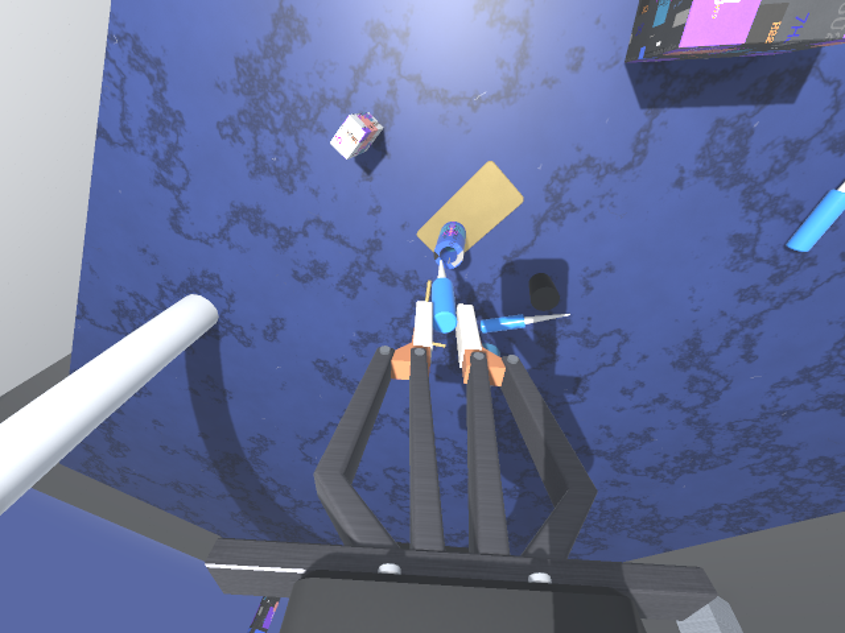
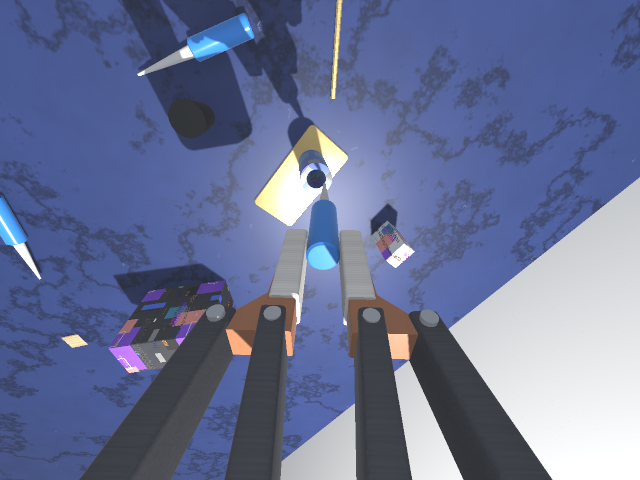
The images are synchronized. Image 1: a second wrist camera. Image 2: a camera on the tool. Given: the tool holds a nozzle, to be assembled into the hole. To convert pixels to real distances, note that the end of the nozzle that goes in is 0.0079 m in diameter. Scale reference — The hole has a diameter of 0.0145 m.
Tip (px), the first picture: (441, 260)
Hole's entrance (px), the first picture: (448, 255)
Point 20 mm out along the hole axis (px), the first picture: (446, 265)
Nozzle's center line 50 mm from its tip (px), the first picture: (442, 290)
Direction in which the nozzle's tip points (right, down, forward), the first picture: [0.03, -0.53, 0.84]
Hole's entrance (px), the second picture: (316, 179)
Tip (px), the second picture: (324, 183)
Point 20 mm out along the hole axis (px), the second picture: (319, 187)
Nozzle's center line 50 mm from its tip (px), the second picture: (323, 215)
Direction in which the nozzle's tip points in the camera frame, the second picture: [0.02, -0.53, 0.85]
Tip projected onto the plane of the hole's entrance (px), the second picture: (322, 178)
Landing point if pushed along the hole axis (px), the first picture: (442, 254)
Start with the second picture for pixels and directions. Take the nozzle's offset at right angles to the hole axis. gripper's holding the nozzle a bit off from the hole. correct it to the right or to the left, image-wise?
to the left
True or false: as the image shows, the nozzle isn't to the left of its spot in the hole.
True
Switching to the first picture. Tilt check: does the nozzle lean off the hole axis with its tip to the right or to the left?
Left
